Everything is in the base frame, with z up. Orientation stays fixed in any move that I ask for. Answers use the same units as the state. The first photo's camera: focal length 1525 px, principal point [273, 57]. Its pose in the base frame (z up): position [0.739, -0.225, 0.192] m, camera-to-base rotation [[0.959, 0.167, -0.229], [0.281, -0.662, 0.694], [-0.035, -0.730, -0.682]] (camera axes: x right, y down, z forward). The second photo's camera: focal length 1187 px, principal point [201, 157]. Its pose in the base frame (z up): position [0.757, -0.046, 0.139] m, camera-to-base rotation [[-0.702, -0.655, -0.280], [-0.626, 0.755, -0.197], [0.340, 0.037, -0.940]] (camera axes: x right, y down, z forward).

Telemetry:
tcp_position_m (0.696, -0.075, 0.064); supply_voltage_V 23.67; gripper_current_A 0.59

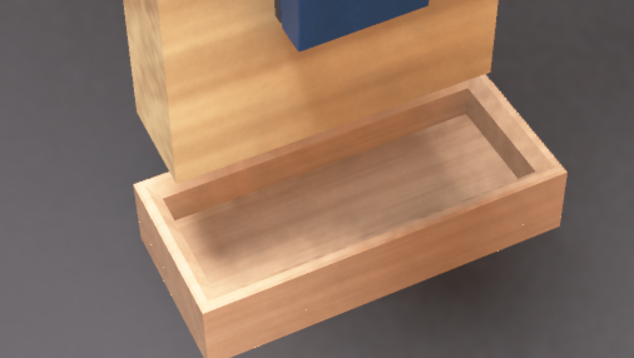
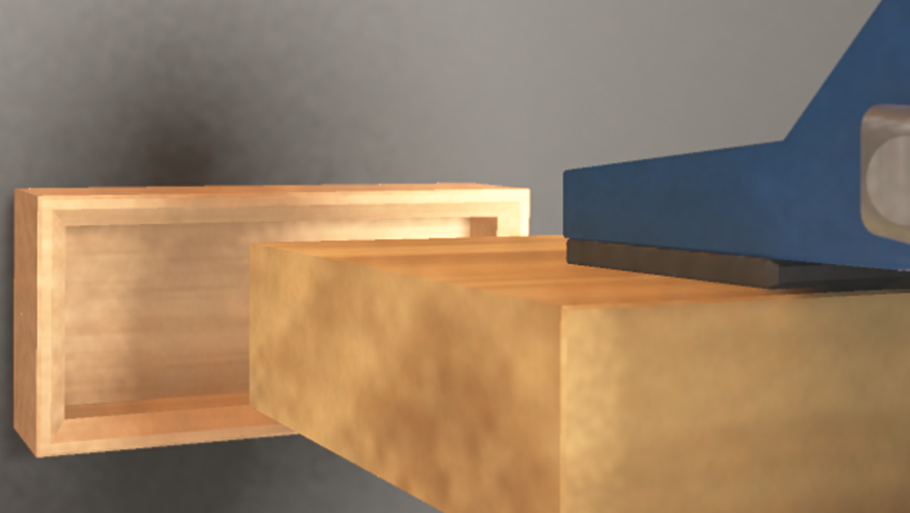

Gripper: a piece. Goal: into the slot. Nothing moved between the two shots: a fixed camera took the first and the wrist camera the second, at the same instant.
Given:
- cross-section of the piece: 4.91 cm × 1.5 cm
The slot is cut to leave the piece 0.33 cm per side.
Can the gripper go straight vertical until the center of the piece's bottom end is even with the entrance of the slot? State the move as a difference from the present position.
(0.000, 0.000, -0.025)
